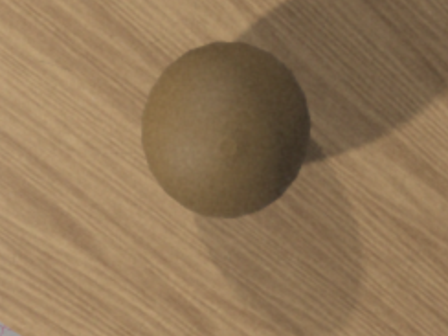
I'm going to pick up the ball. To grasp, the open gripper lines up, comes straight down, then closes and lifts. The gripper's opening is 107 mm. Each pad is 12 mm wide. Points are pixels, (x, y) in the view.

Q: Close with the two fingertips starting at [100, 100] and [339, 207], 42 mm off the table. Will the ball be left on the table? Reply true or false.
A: false
